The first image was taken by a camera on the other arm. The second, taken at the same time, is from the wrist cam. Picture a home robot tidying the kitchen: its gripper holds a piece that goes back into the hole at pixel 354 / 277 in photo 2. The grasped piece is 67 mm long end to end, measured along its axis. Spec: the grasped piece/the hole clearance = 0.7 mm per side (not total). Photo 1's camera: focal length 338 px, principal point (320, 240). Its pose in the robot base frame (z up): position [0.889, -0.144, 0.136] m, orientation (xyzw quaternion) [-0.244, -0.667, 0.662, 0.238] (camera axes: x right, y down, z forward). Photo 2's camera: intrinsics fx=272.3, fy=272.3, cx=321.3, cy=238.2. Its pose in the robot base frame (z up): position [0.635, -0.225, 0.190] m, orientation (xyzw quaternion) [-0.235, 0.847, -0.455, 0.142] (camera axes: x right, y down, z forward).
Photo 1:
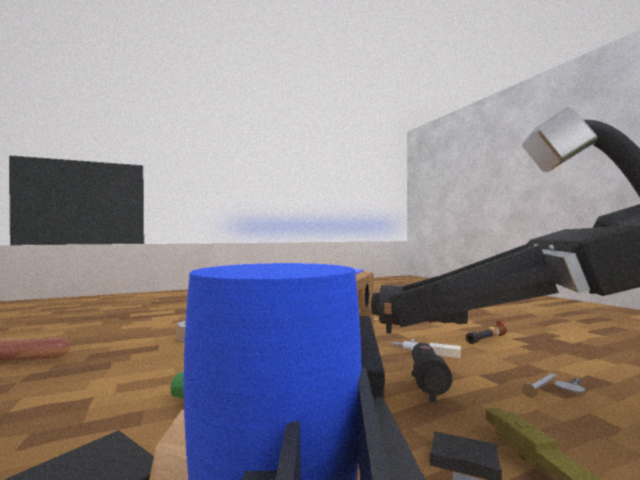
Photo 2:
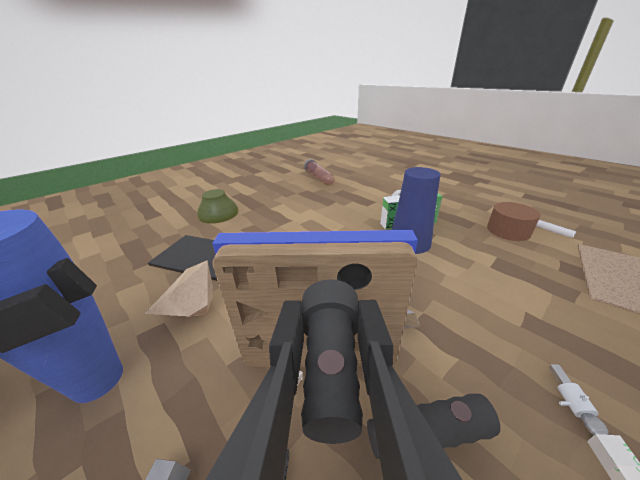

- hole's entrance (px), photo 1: (367, 295)
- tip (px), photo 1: (373, 303)
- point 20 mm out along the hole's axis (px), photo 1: (391, 296)
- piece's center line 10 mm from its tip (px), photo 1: (386, 304)
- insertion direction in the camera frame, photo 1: [-0.94, 0.00, 0.33]
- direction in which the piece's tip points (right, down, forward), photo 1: [-0.94, 0.00, 0.33]
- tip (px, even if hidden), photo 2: (329, 291)
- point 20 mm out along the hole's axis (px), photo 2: (357, 303)
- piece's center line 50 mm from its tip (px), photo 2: (331, 382)
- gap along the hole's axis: 7.4 mm
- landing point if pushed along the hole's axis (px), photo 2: (329, 282)
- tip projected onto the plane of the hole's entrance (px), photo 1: (363, 303)

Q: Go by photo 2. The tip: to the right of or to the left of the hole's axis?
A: left

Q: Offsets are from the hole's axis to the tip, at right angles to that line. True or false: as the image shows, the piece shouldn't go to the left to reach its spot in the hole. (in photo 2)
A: True

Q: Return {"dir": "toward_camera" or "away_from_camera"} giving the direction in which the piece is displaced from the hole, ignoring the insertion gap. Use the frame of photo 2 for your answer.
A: {"dir": "away_from_camera"}

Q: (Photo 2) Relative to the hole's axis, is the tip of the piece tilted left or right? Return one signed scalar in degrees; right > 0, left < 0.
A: 0
